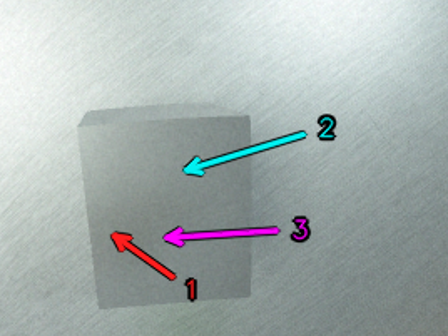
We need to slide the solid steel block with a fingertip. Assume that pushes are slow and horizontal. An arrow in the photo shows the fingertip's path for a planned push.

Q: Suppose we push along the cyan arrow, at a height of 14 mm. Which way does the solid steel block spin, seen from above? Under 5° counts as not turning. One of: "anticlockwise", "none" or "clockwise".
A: none
